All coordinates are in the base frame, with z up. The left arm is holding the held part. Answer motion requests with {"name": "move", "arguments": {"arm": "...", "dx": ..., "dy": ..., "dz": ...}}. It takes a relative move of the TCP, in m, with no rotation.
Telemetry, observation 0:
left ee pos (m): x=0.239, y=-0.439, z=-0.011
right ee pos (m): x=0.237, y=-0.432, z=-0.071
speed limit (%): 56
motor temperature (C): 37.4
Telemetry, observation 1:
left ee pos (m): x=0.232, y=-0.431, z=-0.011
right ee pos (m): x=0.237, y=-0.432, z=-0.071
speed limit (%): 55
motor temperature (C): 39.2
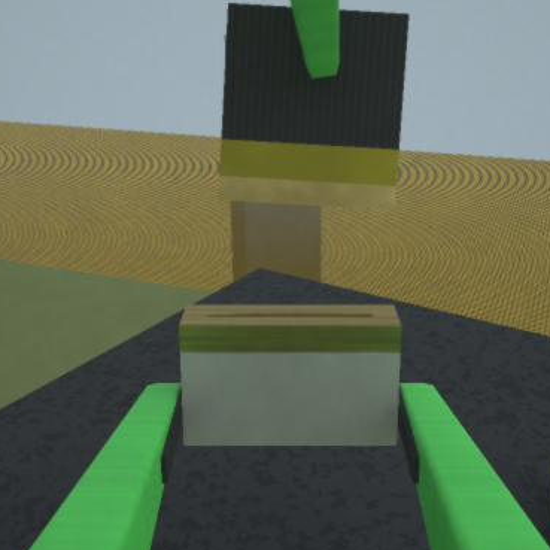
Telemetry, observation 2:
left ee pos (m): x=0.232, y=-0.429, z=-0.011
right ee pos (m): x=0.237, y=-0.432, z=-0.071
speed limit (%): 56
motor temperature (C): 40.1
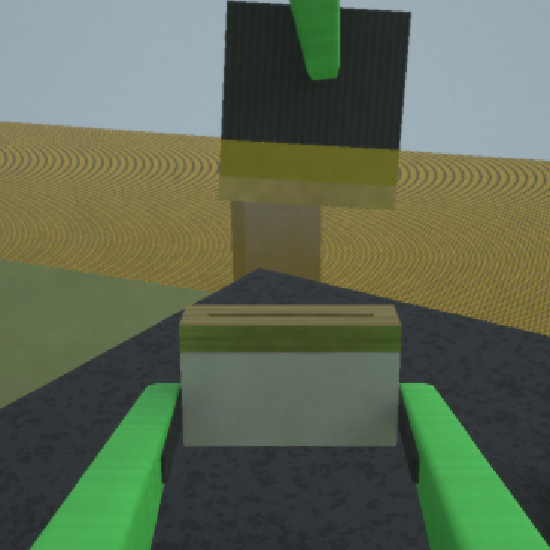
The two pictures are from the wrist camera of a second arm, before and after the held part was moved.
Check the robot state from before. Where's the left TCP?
x=0.232, y=-0.429, z=-0.011

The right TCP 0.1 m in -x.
{"name": "move", "arguments": {"arm": "right", "dx": -0.100, "dy": 0.000, "dz": 0.000}}
